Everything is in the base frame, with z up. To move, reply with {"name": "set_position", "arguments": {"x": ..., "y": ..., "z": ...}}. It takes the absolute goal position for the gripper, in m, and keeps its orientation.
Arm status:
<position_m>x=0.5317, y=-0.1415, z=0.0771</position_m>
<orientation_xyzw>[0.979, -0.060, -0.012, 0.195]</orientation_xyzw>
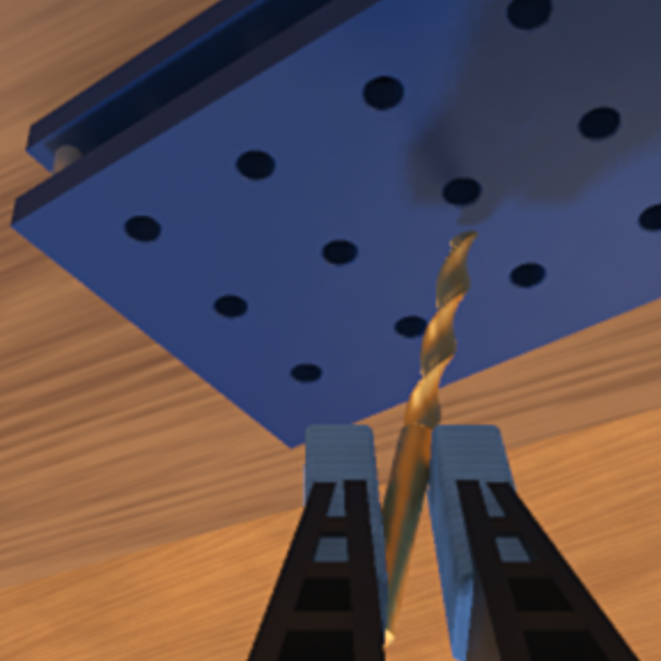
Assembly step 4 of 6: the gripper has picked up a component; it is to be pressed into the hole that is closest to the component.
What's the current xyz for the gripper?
x=0.5317, y=-0.1415, z=0.0771
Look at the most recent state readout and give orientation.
[0.979, -0.060, -0.012, 0.195]
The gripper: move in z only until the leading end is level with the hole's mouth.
{"name": "set_position", "arguments": {"x": 0.5317, "y": -0.1415, "z": 0.0724}}
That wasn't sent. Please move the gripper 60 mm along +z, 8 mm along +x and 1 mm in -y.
{"name": "set_position", "arguments": {"x": 0.5397, "y": -0.1425, "z": 0.1371}}
